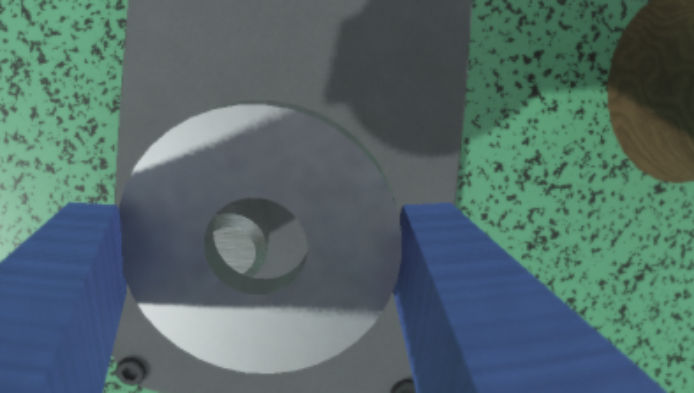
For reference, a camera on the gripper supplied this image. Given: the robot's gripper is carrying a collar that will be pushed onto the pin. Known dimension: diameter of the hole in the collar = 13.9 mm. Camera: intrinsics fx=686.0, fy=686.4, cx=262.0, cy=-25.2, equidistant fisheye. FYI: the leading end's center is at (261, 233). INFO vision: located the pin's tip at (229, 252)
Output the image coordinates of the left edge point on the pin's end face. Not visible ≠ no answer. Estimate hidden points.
(203, 246)

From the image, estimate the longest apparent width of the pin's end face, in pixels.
53 px

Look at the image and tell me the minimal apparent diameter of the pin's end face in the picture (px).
48 px

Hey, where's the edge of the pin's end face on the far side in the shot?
(223, 275)

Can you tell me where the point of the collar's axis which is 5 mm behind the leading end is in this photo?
(256, 244)

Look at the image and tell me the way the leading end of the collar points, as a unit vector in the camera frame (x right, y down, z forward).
[0.13, 0.08, 0.99]

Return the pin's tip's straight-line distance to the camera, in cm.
12.4 cm

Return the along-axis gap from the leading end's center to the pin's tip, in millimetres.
22.6 mm

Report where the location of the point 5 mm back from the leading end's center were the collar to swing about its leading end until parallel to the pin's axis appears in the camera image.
(259, 244)

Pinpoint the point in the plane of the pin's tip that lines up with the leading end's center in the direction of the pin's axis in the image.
(266, 197)

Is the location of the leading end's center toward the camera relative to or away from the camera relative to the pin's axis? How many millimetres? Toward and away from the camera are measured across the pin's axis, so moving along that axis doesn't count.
Toward, 11.4 mm

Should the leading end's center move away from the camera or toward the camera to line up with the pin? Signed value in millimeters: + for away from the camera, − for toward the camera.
+11.4

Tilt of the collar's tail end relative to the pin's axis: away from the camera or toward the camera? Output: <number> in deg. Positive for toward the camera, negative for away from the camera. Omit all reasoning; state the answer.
-2

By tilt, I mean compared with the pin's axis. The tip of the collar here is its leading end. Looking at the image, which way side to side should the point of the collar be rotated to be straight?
Left

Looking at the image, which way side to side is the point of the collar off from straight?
Right

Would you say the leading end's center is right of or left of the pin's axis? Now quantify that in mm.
Right, 4.3 mm

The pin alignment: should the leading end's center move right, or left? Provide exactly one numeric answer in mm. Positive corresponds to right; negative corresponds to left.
-4.3
